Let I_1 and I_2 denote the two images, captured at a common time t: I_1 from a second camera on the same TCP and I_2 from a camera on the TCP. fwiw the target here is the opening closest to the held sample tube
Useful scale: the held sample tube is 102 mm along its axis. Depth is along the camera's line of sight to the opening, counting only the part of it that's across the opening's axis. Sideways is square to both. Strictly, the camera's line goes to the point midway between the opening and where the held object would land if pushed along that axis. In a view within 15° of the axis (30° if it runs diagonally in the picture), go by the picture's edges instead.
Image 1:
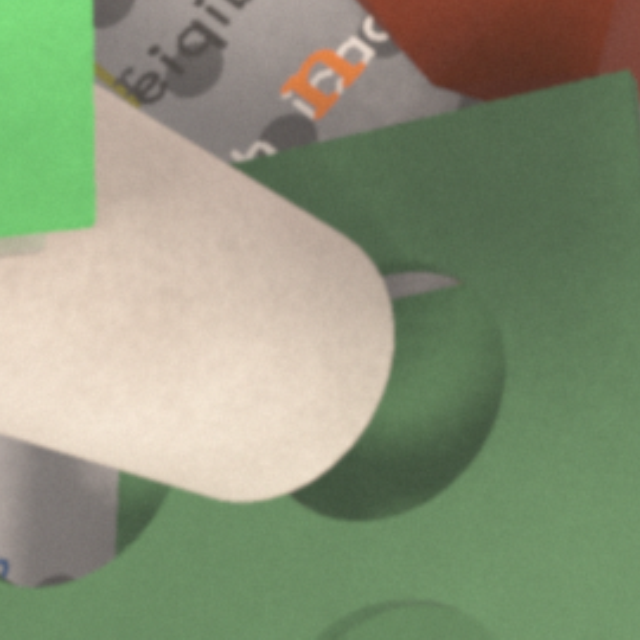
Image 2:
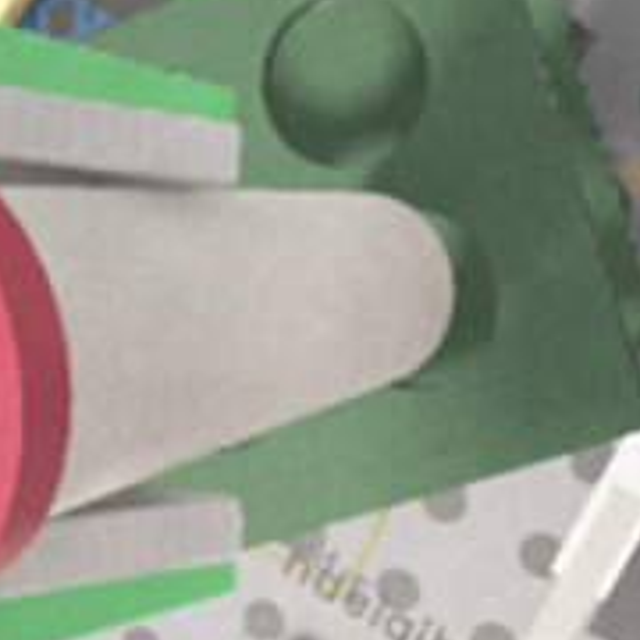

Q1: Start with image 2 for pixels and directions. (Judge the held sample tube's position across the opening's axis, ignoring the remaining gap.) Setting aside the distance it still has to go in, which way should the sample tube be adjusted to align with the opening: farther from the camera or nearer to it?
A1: Nearer

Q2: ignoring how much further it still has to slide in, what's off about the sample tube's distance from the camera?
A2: it's too far

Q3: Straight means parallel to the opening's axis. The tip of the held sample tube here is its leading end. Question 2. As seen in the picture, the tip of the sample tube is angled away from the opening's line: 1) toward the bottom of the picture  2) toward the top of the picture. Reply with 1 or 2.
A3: 1

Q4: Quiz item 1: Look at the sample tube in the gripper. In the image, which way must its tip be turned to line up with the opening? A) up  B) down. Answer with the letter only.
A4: A

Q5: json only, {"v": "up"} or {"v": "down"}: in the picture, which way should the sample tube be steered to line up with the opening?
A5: {"v": "down"}

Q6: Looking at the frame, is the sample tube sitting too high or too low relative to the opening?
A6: Too high

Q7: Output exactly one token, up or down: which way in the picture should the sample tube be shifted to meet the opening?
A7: down

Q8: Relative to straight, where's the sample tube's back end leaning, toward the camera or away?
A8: It's leaning away from the camera.

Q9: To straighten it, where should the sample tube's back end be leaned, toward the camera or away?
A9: It should be leaned toward the camera.

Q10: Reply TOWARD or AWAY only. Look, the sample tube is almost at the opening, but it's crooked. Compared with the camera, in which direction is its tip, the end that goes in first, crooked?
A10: TOWARD
